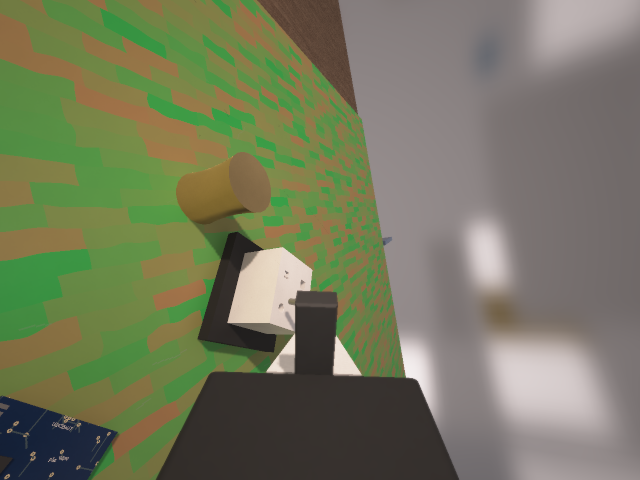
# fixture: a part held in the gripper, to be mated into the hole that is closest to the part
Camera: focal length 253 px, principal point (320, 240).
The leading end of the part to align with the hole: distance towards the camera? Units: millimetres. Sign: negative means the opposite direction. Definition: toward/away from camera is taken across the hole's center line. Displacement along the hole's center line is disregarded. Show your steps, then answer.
Tip at (289, 301), hole at (281, 307)
Gap along the axis ≈ 8.4 mm
Pushed straight in, it lands at (278, 301)
Its miss has a component of 2.8 px closer to the camera
Scale that way ≈ 0.91 px/mm
Offset = 2.8 / 0.91 = 3.1 mm
=> -3.1

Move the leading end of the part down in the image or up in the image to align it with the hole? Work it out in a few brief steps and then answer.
Tip at (289, 301), hole at (281, 307)
Gap along the axis ≈ 8.4 mm
Pushed straight in, it lands at (278, 301)
Its miss has a component of 6.3 px up in the image
Scale that way ≈ 1.58 px/mm
Offset = 6.3 / 1.58 = 4.0 mm
=> Down
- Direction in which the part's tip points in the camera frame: [-0.87, -0.02, 0.49]
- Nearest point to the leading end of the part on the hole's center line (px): (292, 307)
